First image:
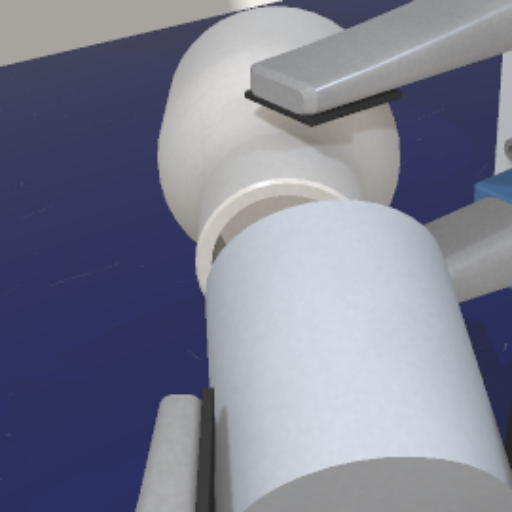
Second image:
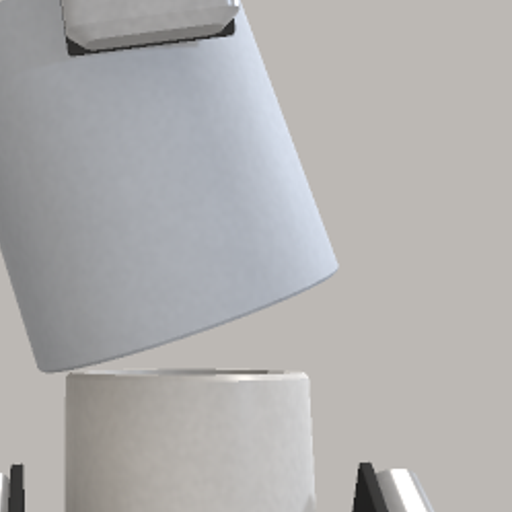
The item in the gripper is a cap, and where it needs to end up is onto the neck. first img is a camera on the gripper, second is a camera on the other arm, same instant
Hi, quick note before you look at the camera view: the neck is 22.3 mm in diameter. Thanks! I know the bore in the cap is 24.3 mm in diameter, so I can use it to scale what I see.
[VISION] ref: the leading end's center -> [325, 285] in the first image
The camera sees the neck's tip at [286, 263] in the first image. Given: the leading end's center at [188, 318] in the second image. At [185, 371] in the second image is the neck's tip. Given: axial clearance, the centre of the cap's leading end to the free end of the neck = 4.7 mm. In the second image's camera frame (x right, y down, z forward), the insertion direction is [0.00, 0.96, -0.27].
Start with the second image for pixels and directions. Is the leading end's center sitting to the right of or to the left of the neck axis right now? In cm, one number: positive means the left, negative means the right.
-0.04
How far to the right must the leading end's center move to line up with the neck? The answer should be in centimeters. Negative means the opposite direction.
-0.04
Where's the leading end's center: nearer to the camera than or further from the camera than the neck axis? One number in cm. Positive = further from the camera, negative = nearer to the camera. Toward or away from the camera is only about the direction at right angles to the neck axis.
-0.44
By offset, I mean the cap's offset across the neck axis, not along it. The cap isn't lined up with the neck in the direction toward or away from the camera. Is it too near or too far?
Too near
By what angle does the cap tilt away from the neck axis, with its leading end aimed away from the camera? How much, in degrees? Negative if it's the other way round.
6.7
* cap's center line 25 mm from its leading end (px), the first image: [362, 491]
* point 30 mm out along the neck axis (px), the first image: [298, 431]
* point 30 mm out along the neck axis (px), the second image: [178, 59]
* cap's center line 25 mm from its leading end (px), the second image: [100, 59]
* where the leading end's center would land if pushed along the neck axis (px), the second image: [190, 373]
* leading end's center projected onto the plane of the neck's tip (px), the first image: [322, 264]
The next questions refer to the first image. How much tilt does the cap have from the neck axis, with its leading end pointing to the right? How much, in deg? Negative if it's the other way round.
-2.3
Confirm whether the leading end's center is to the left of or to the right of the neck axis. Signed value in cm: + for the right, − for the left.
0.44
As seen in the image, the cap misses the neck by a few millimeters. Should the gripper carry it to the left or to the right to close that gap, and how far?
To the left, 4.4 mm
